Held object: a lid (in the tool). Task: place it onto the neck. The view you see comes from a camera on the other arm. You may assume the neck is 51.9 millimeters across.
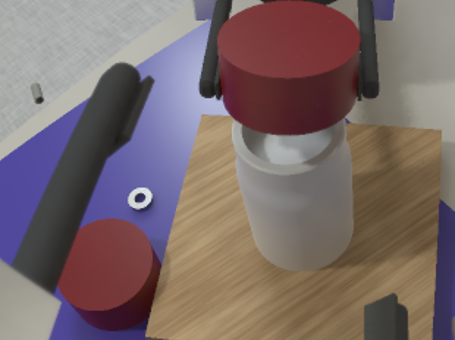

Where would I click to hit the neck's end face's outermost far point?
(282, 85)
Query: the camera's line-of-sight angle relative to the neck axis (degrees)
39
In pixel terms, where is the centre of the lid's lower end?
(289, 92)
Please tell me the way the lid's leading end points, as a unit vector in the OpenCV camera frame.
[-0.03, 0.66, 0.75]
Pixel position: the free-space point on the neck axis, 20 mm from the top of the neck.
(284, 97)
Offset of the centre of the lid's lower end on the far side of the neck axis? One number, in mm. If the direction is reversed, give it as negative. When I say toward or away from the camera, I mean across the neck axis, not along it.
0
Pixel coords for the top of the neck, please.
(288, 126)
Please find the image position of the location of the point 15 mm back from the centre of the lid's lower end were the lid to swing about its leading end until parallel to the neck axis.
(286, 68)
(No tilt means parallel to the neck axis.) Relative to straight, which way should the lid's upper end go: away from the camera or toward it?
Its upper end should go toward the camera.
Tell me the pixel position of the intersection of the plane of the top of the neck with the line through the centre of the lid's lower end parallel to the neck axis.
(293, 126)
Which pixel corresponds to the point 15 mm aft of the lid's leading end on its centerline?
(288, 63)
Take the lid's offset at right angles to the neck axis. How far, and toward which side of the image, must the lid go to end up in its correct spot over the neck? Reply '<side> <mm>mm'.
left 2mm
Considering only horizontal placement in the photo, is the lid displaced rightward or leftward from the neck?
It's displaced rightward.
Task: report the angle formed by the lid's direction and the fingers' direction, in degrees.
86
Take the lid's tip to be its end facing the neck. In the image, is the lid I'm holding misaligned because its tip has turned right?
No
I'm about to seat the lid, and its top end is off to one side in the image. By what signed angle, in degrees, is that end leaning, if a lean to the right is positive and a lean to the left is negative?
5°
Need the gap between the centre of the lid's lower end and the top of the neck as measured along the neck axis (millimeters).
23
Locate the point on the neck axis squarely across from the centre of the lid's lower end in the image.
(283, 92)
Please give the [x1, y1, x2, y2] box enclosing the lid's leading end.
[222, 54, 356, 136]
